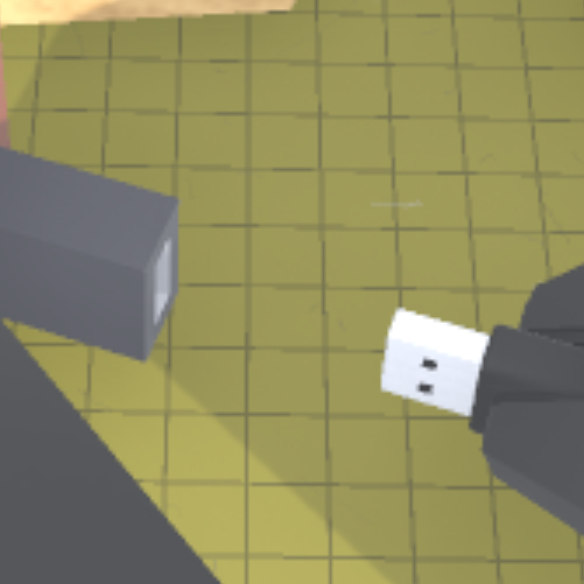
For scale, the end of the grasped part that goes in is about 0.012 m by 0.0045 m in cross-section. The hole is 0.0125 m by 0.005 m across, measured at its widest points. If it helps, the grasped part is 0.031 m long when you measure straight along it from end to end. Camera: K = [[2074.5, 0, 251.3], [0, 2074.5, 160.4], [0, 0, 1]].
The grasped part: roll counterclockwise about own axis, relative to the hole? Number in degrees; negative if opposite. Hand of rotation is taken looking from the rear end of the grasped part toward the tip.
0.0

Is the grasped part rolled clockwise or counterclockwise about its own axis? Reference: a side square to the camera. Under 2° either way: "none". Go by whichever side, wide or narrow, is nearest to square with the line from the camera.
Clockwise

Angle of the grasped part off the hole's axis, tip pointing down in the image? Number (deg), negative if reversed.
0.0

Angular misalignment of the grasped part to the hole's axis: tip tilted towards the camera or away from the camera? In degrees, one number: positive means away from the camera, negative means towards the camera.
0.0

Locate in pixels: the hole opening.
[162, 281]

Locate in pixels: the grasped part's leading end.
[388, 349]

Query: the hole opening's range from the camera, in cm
26.5 cm

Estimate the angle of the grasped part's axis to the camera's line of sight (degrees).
84.1

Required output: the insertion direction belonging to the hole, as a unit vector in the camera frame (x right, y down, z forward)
[-0.94, -0.27, 0.19]

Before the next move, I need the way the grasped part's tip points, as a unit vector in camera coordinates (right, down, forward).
[-0.94, -0.27, 0.19]

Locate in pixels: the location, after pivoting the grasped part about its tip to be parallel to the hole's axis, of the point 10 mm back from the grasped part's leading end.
[465, 372]

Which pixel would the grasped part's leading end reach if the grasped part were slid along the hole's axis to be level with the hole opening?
[162, 280]
